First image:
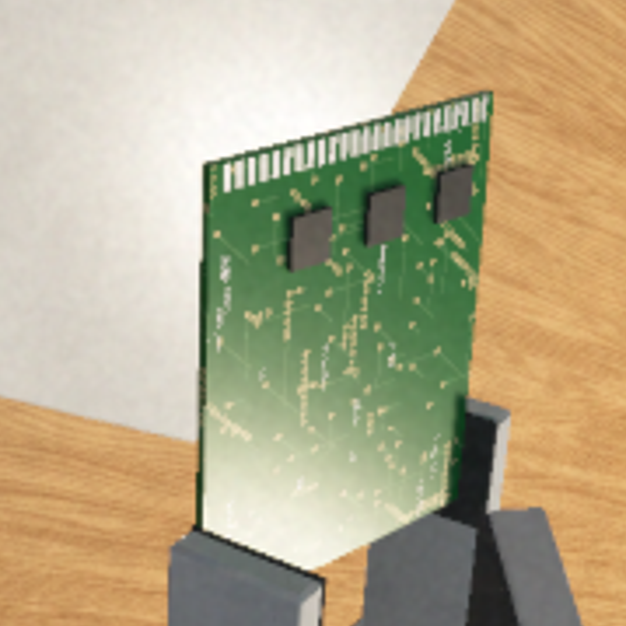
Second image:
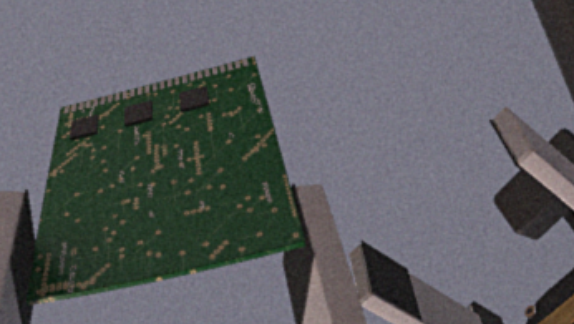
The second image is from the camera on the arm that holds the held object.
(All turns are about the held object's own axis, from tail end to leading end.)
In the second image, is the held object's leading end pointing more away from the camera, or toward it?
Away
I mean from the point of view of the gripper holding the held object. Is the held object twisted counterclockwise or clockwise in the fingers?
Counterclockwise
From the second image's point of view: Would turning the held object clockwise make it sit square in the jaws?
Yes
